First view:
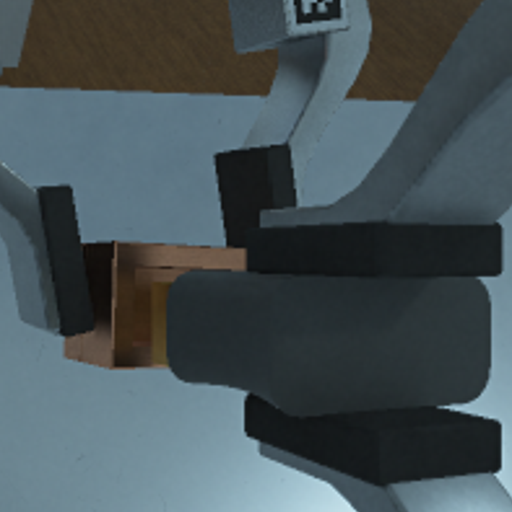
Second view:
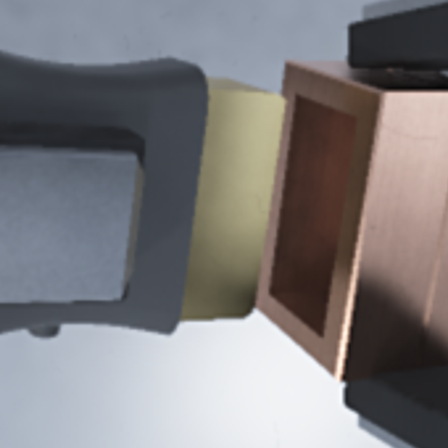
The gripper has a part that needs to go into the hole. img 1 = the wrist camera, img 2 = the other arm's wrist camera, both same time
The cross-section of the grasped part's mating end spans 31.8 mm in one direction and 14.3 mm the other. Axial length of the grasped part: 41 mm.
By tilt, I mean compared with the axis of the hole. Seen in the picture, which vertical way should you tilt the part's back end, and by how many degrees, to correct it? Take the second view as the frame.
Down, 3°
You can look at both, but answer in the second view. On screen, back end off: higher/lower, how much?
Higher, 3°
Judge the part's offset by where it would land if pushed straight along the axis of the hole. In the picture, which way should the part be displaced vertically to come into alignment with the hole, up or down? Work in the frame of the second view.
Down
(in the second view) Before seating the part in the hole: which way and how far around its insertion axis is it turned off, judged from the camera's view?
counterclockwise 3°
